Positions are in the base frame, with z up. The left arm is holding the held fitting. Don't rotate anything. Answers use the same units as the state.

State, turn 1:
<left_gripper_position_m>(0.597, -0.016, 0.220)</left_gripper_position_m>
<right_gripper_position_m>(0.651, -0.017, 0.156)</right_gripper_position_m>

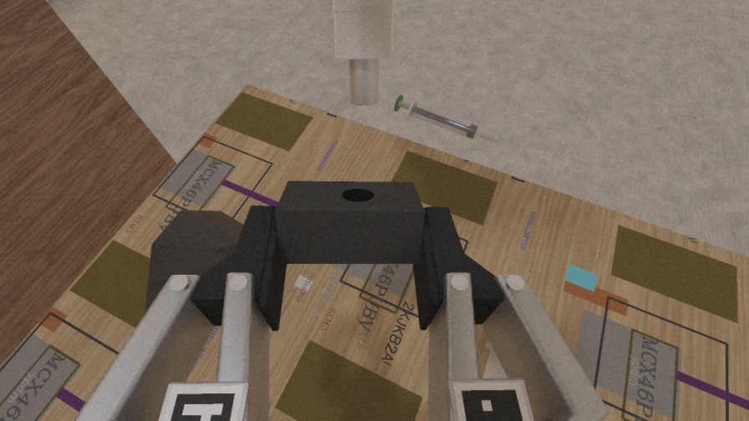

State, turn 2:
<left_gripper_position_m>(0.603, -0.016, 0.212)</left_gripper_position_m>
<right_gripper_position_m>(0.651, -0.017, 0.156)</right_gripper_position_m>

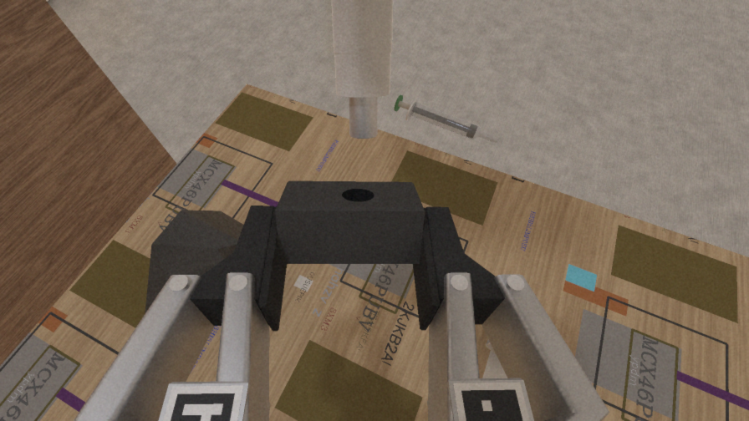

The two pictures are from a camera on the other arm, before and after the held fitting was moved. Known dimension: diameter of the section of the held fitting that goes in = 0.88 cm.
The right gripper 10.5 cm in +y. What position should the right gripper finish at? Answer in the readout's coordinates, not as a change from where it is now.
(0.651, 0.088, 0.156)
